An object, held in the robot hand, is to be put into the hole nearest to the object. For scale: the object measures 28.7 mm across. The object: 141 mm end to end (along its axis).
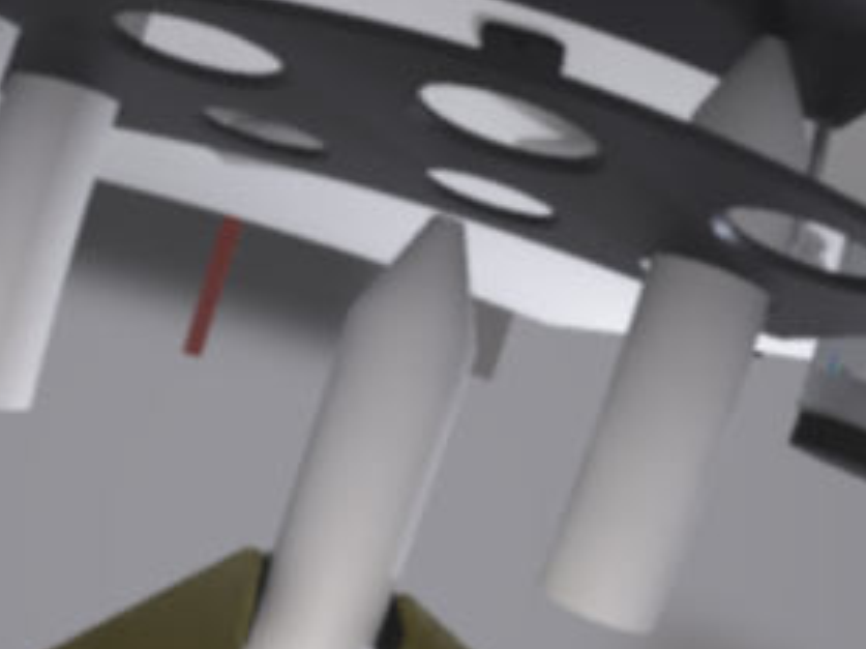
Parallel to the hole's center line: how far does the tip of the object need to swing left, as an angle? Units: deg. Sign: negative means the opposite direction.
0.0
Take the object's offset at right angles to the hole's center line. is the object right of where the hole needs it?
no
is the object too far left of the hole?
yes
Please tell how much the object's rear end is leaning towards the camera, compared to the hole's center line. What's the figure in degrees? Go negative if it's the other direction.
0.0
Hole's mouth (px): (487, 199)
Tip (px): (449, 219)
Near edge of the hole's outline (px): (493, 185)
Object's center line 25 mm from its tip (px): (414, 326)
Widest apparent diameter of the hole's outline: 136 px
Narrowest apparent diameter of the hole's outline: 28 px
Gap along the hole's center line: 7.1 mm
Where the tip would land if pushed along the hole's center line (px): (458, 189)
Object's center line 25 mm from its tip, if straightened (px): (414, 326)
